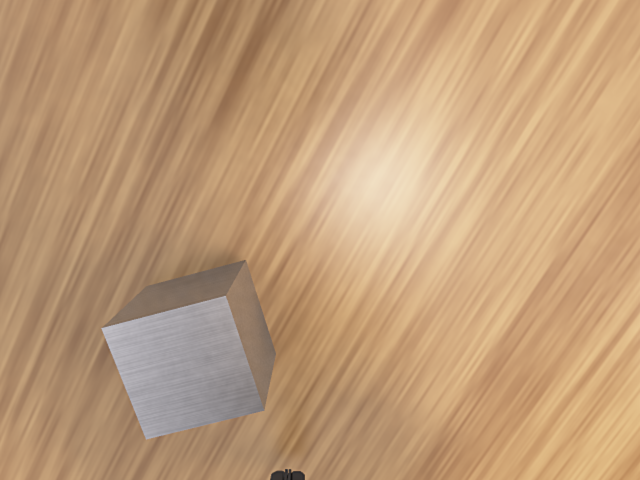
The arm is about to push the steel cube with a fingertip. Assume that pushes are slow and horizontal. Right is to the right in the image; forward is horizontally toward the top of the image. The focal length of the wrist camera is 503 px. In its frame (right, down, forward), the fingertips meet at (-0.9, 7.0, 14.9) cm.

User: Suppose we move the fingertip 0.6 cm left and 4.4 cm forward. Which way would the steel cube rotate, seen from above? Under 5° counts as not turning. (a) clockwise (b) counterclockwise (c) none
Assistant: b

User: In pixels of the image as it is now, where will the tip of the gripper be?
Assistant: (263, 340)
